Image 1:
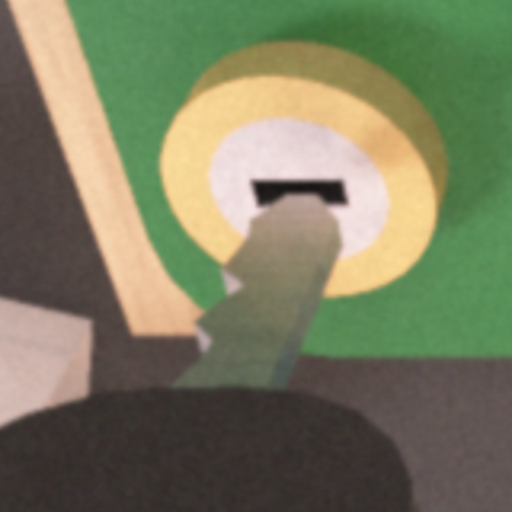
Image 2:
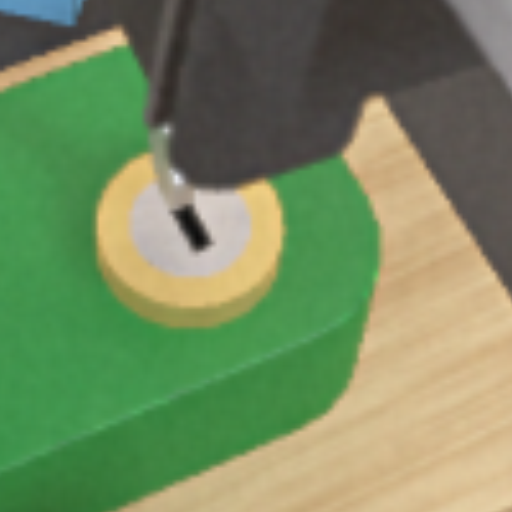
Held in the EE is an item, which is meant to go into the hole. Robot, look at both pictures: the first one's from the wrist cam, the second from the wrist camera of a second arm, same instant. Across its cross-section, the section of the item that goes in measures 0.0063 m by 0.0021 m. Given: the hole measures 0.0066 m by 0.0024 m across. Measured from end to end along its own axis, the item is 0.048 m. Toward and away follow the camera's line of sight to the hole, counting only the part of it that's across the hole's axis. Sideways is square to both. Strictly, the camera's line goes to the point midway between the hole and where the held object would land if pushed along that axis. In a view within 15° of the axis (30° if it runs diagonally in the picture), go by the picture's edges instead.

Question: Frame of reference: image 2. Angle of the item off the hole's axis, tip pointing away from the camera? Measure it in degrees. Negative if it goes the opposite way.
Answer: 1

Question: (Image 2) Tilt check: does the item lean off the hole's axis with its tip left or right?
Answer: right

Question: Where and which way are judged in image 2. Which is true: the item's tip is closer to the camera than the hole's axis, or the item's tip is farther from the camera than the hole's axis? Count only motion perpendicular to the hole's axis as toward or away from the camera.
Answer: farther

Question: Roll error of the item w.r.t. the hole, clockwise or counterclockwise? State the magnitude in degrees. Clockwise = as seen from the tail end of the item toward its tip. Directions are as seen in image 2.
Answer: 0°

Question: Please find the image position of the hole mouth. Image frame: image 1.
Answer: [300, 192]

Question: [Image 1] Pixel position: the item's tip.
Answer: [304, 208]

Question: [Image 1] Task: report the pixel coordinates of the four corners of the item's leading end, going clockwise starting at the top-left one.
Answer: [287, 195], [315, 194], [321, 221], [294, 221]

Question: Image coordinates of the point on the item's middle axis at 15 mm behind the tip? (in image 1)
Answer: [240, 345]

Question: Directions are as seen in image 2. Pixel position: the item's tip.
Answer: [175, 199]

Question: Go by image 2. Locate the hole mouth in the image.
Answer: [190, 223]

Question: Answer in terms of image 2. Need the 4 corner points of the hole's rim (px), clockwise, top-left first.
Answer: [165, 202], [186, 193], [215, 245], [193, 254]

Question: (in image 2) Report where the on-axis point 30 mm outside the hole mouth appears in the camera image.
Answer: [201, 53]

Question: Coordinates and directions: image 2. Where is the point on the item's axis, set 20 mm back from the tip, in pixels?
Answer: [169, 90]

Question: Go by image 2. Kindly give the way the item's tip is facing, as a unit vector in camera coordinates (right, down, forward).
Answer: [0.05, 0.57, 0.82]

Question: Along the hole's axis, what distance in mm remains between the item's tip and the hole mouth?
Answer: 3.4 mm

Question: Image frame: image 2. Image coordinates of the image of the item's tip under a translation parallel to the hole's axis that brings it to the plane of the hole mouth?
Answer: [174, 216]

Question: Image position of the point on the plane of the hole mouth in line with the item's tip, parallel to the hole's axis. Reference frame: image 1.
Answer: [317, 179]
